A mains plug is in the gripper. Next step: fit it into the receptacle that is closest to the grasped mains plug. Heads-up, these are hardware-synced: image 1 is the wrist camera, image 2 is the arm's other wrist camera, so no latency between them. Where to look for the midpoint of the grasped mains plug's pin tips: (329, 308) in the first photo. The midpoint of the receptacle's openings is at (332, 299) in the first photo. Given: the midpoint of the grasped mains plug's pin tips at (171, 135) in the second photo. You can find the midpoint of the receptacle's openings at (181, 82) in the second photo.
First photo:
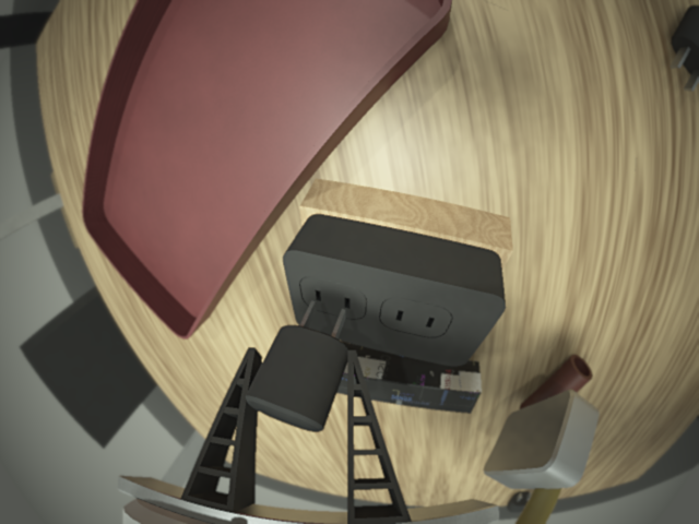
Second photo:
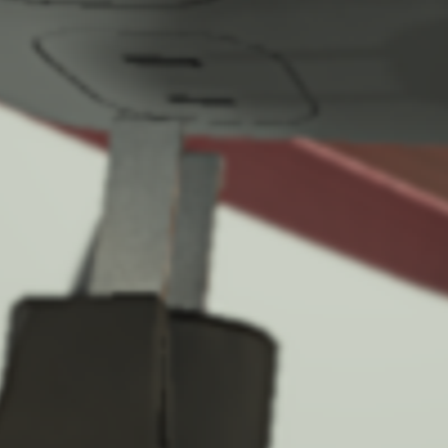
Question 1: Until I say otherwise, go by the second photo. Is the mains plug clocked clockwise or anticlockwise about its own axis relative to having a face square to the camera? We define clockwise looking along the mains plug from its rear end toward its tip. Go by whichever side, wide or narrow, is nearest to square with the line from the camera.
anticlockwise

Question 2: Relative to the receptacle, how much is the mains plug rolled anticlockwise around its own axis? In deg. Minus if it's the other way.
0.0

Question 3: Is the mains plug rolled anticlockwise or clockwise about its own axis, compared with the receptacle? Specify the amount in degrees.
0.0°

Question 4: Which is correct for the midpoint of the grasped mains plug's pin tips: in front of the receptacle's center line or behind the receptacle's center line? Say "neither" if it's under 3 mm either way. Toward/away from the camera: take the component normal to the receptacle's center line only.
neither

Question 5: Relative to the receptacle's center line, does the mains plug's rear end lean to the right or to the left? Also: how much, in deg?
0.0°

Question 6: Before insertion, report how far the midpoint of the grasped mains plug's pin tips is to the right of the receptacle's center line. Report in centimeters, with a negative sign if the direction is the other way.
-0.03
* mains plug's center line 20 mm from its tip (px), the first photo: (311, 350)
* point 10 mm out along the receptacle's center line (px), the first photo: (324, 318)
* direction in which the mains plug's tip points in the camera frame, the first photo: [0.29, -0.68, 0.68]
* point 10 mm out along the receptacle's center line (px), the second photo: (168, 187)
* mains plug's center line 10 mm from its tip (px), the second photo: (158, 243)
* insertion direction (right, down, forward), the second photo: [0.08, -0.94, 0.34]
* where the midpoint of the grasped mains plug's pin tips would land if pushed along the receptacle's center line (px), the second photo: (178, 81)
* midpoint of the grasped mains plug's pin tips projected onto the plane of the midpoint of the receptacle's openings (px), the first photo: (333, 299)

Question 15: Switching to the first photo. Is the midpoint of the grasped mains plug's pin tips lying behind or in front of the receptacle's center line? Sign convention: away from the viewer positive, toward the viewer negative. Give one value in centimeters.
-0.03
